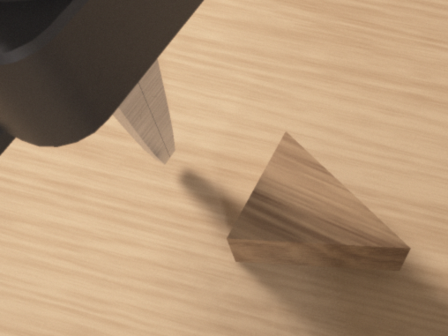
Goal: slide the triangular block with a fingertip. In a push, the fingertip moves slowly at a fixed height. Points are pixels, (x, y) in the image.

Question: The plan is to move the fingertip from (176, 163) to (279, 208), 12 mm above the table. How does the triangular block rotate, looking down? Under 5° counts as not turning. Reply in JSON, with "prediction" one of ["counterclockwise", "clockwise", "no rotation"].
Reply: {"prediction": "no rotation"}

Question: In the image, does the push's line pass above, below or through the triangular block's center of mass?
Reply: Through it

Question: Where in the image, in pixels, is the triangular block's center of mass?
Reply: (306, 217)
